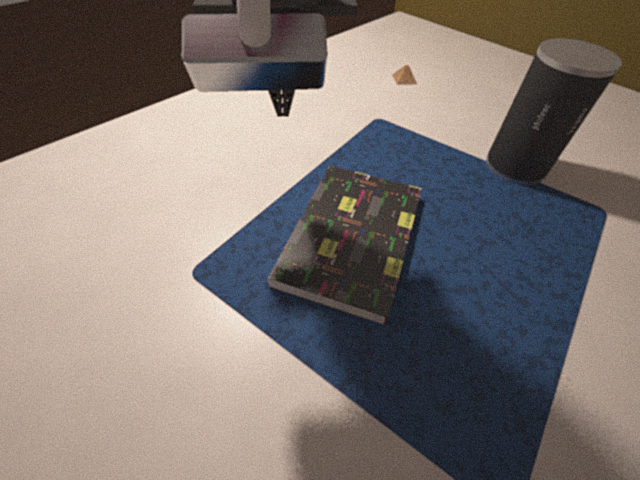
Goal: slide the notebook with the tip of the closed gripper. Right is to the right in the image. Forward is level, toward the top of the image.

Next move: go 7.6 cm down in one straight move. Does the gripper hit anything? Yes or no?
No
